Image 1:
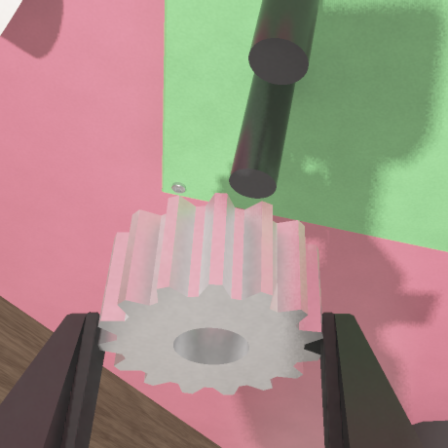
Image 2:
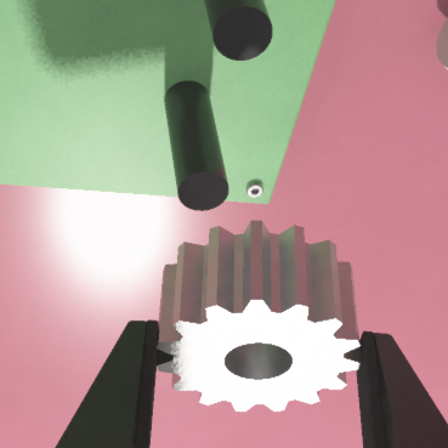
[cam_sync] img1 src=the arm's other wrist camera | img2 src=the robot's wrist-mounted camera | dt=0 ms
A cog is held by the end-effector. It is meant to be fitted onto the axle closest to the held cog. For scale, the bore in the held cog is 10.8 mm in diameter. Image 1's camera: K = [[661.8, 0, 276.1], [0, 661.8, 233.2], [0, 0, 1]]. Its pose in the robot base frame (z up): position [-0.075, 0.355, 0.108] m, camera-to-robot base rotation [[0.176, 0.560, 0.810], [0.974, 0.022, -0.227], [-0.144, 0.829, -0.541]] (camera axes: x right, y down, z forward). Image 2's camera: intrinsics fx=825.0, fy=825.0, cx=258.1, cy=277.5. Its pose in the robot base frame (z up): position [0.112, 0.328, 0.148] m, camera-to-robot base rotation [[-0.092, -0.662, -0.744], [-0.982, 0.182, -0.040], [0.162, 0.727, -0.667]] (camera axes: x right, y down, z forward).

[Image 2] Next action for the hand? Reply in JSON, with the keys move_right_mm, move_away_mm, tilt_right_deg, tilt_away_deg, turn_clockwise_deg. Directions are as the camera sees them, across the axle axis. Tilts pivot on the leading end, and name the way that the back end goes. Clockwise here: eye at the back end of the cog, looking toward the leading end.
{"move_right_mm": -6.4, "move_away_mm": 8.5, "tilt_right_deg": 9, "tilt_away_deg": -3, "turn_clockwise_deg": 0}
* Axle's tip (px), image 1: (278, 62)
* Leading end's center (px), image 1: (216, 260)
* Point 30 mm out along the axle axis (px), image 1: (249, 202)
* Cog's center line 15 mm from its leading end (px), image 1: (211, 346)
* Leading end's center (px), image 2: (257, 284)
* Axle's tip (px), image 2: (203, 191)
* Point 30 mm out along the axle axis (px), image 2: (223, 302)
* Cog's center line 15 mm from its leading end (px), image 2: (258, 361)
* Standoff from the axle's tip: 35 mm
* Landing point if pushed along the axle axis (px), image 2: (228, 153)
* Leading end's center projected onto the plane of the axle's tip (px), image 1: (253, 99)
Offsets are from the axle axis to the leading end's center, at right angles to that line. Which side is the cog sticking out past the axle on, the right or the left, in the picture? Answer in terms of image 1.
left
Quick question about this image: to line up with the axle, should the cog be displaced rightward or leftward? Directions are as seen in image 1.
It should be displaced rightward.
